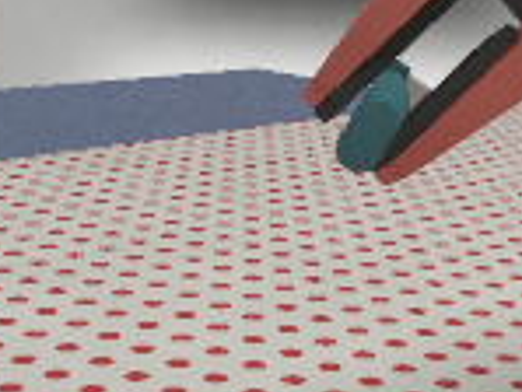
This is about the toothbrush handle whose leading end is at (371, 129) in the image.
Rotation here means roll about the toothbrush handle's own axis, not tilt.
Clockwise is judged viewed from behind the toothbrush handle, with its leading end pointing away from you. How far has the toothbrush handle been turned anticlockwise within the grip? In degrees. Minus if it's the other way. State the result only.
-15
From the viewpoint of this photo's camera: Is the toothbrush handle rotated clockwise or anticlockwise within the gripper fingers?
anticlockwise
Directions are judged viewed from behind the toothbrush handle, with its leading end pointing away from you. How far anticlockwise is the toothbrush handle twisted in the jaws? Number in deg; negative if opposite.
-15
